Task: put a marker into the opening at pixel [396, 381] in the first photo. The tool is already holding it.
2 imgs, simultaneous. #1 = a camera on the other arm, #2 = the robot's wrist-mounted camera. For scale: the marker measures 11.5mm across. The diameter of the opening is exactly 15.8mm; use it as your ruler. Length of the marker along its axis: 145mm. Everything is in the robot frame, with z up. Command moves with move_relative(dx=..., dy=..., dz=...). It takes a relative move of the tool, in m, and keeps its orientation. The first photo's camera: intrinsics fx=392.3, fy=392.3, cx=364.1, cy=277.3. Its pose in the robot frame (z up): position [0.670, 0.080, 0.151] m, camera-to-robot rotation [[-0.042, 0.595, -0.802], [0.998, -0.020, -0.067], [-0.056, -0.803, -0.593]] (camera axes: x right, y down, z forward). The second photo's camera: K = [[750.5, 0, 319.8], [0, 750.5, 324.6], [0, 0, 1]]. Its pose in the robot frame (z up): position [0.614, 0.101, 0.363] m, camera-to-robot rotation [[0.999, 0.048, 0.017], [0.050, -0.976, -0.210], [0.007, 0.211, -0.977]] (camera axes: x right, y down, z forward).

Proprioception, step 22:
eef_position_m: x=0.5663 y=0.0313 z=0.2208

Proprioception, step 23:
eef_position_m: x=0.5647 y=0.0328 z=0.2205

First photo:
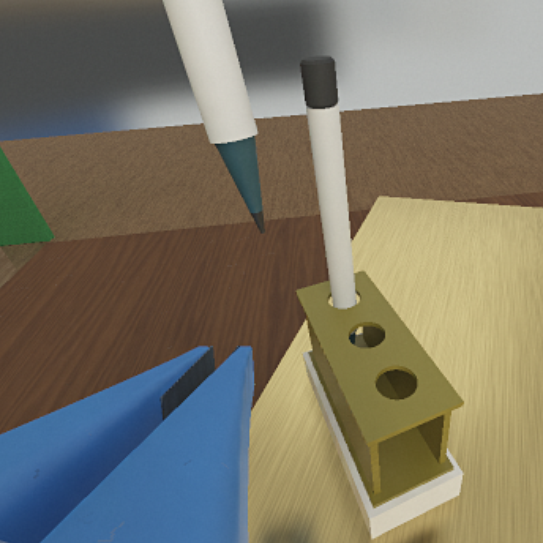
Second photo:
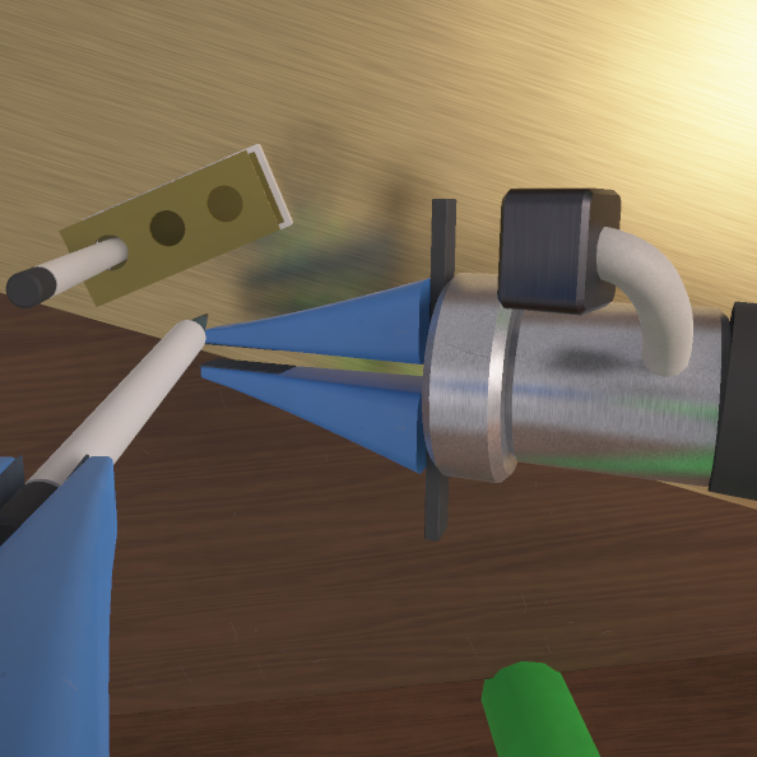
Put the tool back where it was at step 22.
move_relative(dx=0.0016, dy=-0.0015, dz=0.0003)
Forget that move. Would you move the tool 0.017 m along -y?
move_relative(dx=0.0000, dy=-0.0170, dz=0.0000)
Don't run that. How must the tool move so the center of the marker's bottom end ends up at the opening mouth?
move_relative(dx=-0.0022, dy=0.0359, dz=-0.0662)
